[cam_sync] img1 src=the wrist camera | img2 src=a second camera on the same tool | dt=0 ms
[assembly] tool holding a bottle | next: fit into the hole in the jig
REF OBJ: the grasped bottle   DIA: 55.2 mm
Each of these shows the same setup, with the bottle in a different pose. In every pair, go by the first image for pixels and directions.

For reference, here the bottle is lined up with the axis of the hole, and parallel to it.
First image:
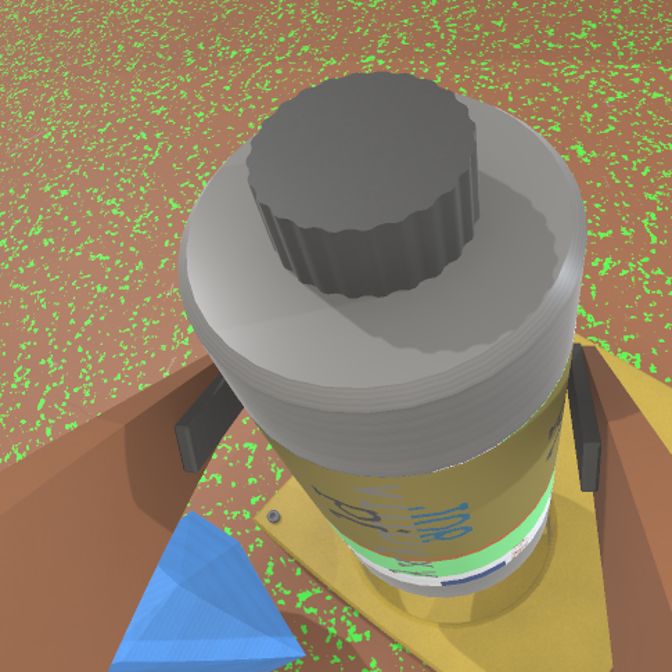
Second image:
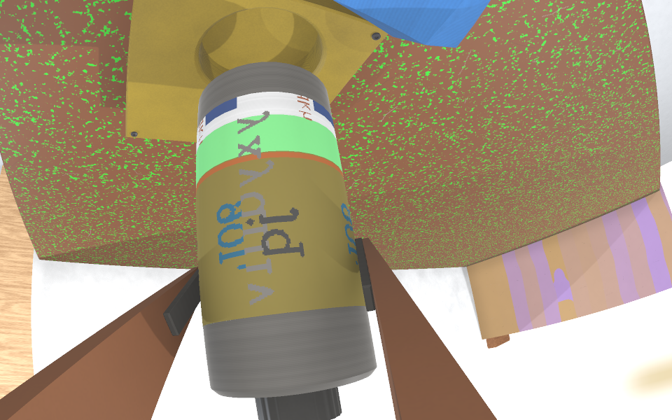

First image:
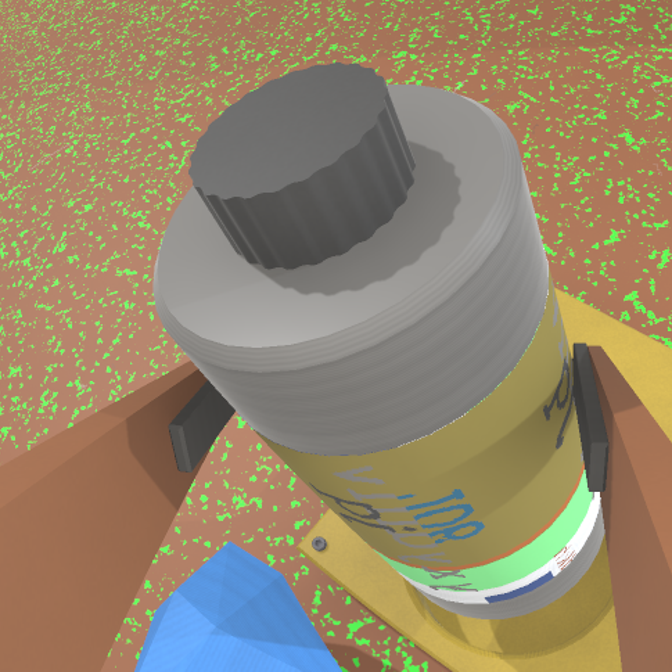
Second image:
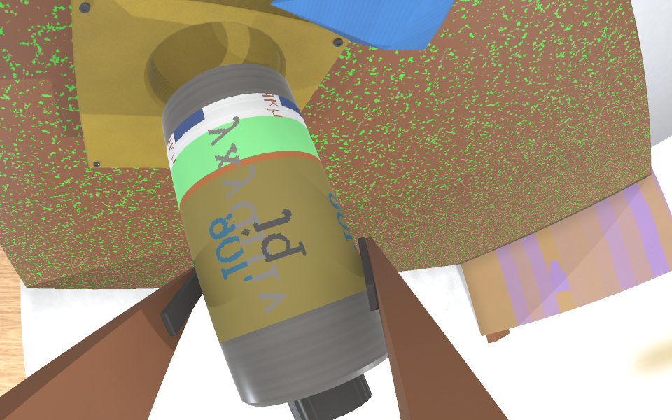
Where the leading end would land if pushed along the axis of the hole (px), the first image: (503, 533)

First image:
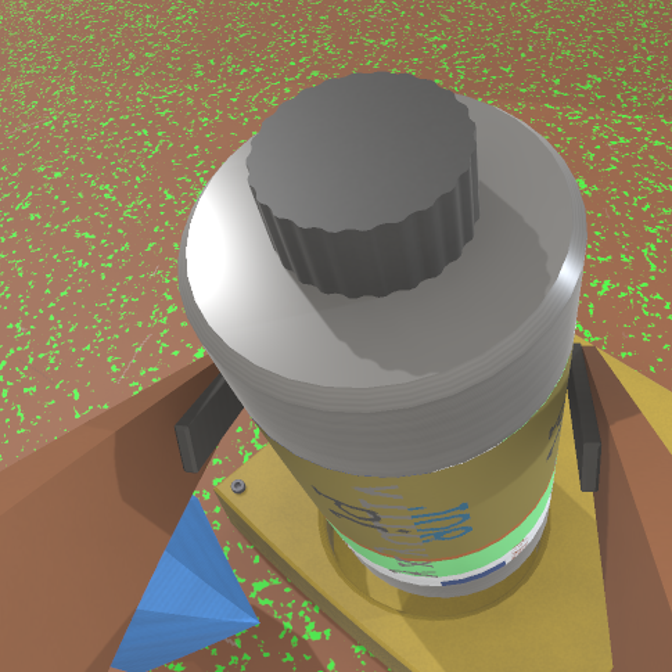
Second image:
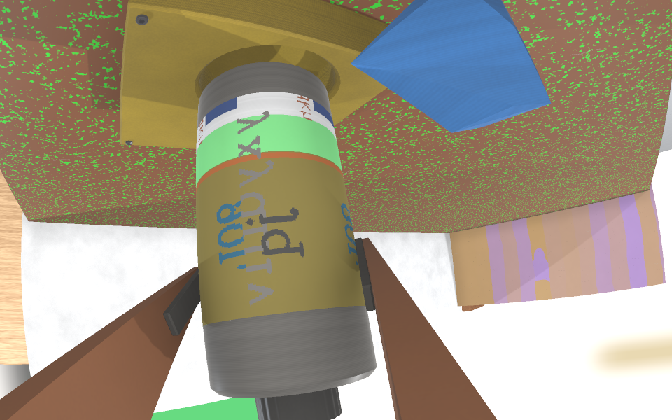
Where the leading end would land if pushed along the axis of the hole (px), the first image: (443, 507)
